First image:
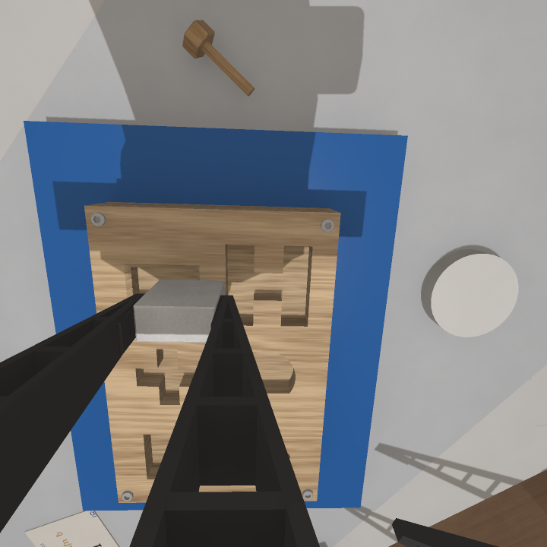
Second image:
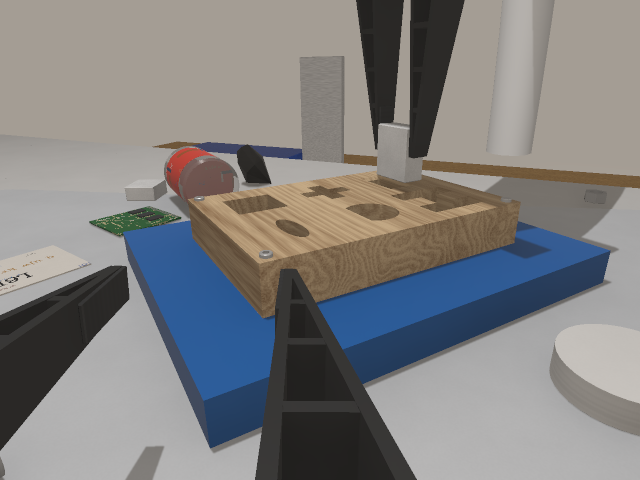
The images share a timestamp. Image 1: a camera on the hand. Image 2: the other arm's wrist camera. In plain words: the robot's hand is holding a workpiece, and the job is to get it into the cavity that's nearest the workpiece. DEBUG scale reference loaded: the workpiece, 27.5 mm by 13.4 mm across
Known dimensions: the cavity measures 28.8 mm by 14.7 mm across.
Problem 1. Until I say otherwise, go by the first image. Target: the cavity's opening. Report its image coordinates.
(163, 285)

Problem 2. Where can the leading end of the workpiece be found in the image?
(193, 294)

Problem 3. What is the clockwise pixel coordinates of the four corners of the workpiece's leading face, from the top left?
(161, 280), (223, 281), (223, 308), (163, 307)

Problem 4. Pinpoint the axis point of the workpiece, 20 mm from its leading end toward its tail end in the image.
(182, 311)

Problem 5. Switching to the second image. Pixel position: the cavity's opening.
(386, 181)

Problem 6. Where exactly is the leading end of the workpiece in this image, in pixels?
(398, 177)

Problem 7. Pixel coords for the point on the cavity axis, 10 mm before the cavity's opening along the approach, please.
(386, 166)

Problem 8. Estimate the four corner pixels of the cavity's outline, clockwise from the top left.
(364, 178), (381, 176), (409, 184), (391, 187)

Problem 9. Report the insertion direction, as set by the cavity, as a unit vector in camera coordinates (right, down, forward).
[0.01, 0.93, 0.37]

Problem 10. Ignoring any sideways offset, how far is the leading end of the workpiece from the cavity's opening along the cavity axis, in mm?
6.0 mm

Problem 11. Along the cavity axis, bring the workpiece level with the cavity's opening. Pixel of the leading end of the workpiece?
(397, 186)

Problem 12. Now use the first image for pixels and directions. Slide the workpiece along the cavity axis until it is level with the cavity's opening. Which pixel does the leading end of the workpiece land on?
(195, 290)

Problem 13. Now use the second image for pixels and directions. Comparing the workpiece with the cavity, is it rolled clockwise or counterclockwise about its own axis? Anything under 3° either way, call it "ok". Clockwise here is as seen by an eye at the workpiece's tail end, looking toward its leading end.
ok

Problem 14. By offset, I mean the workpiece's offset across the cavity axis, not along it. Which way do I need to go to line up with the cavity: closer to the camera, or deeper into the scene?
Deeper into the scene.

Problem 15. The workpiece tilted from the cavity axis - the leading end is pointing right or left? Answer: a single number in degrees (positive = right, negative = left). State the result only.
0

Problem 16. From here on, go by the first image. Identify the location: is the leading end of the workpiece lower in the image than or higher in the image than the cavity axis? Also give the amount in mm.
2.5 mm lower

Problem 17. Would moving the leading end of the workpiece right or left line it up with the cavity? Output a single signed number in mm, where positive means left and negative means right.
+14.4

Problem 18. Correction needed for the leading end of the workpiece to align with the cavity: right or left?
Left
